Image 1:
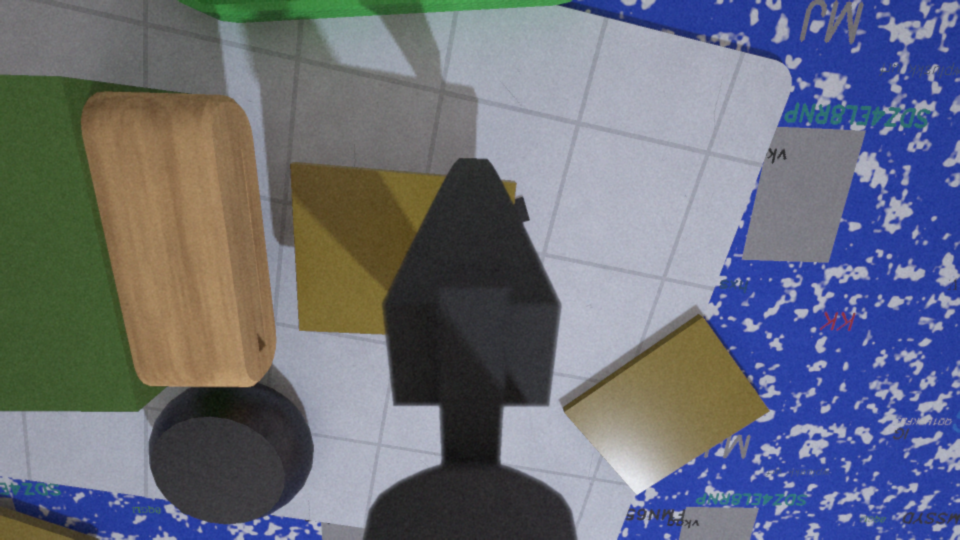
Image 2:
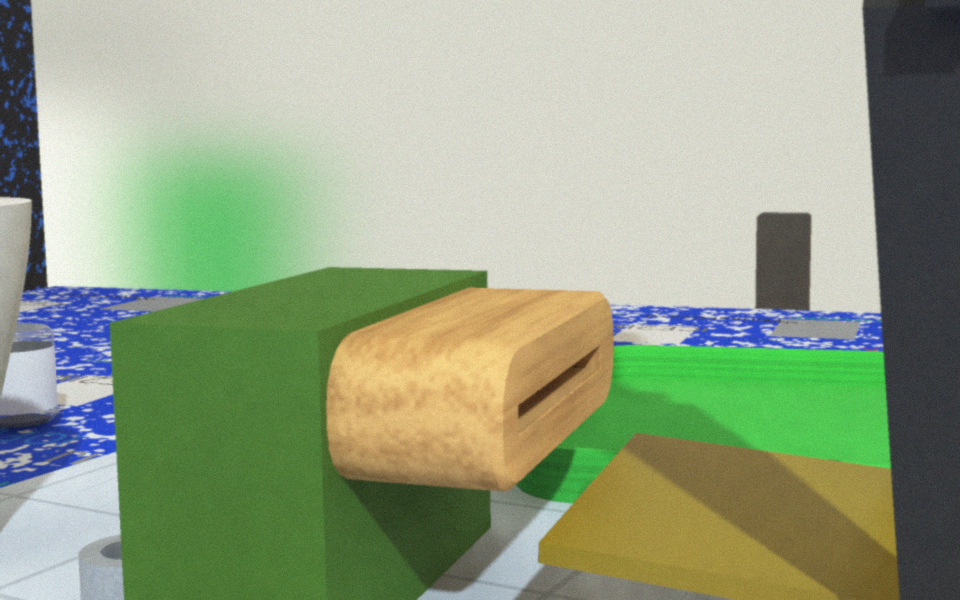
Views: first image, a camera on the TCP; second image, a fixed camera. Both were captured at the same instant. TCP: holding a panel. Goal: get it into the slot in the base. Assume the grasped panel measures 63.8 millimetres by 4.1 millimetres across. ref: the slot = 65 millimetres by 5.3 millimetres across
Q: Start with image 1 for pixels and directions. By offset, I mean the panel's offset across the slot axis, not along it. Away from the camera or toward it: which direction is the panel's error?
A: Away from the camera.
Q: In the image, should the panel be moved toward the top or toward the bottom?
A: Bottom
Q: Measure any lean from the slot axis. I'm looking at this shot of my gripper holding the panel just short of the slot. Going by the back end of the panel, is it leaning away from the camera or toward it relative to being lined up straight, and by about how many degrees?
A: Away from the camera, 4.4°
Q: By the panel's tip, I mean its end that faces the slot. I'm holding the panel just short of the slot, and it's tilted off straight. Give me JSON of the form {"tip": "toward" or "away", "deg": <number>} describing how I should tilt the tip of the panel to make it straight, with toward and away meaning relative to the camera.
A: {"tip": "away", "deg": 4.4}
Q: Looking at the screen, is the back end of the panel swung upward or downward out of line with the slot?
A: downward
